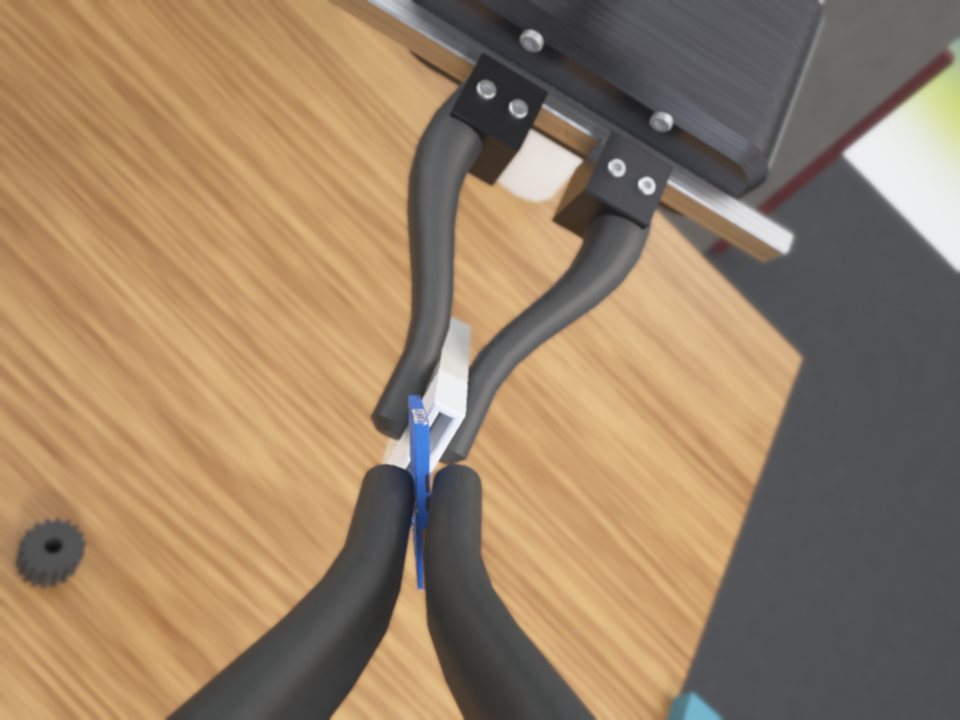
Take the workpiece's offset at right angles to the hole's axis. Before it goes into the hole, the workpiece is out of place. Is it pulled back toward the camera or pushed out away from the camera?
Pulled back
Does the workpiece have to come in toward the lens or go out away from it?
out
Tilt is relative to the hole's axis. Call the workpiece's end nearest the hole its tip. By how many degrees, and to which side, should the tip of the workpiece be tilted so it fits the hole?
4° to the right
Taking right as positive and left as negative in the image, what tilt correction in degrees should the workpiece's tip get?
4°
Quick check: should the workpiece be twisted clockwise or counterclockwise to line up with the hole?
clockwise
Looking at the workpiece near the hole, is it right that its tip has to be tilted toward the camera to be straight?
Yes
